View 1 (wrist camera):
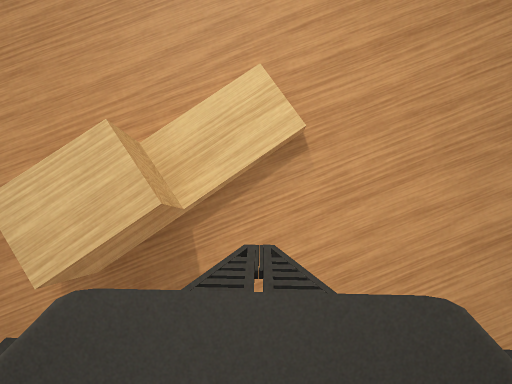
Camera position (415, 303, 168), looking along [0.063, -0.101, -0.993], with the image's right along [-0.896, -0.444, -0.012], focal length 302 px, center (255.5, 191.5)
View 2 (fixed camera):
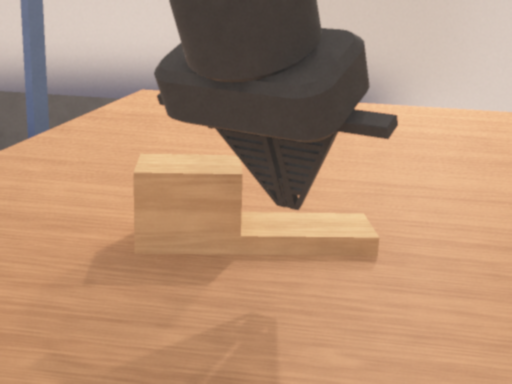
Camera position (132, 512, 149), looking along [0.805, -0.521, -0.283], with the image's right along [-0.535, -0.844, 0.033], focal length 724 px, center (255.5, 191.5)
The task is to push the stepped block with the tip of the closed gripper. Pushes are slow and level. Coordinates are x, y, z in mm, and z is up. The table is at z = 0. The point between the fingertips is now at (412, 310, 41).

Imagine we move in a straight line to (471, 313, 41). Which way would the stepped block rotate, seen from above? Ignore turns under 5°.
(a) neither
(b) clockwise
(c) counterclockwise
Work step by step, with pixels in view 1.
The push goes from (259, 248) to (132, 192).
In view 1, it goes mostly left.
The center of mass is at (134, 187). Projected to the push's height, it's at (112, 180).
The push's line passes through the center of mass.
Pushing left, through the center of mass, slides it with almost no turn.
Answer: a

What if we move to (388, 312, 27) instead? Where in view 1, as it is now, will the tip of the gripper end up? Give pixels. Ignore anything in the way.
(304, 273)
